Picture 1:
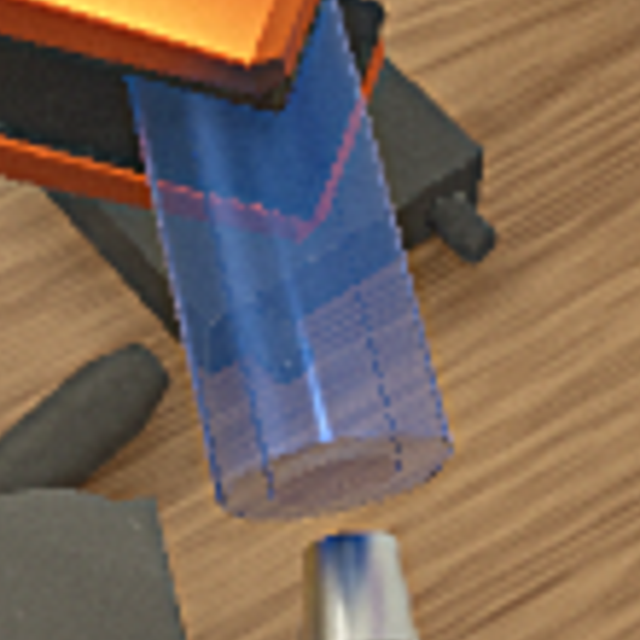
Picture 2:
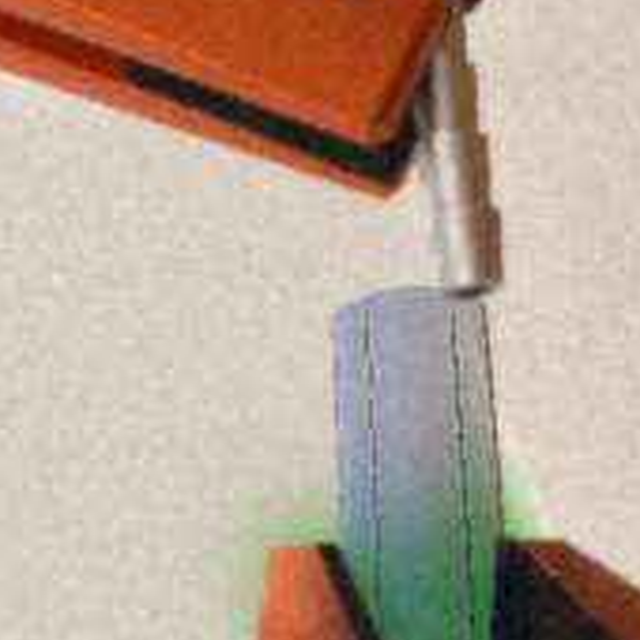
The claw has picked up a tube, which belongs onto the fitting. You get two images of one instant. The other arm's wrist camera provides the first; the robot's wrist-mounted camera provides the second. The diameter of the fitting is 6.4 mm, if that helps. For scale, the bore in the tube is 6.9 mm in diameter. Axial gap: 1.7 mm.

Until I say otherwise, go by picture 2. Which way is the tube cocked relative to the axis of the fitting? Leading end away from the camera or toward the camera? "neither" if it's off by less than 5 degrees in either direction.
away
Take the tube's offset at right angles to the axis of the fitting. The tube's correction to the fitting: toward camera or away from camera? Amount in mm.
Away from camera, 1 mm.
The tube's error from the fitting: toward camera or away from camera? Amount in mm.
Toward camera, 1 mm.
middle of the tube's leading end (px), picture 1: (336, 481)
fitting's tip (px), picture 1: (350, 548)
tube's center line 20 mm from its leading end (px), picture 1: (254, 133)
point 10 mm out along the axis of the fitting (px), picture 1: (331, 374)
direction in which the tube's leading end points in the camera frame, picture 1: [0.16, 0.91, -0.37]
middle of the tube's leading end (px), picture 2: (409, 316)
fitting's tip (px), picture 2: (473, 291)
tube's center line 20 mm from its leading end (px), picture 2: (424, 565)
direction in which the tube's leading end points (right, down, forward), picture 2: [0.01, -0.89, 0.45]
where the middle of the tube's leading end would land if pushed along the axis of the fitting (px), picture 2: (406, 295)
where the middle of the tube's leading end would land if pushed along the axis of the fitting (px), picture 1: (339, 513)
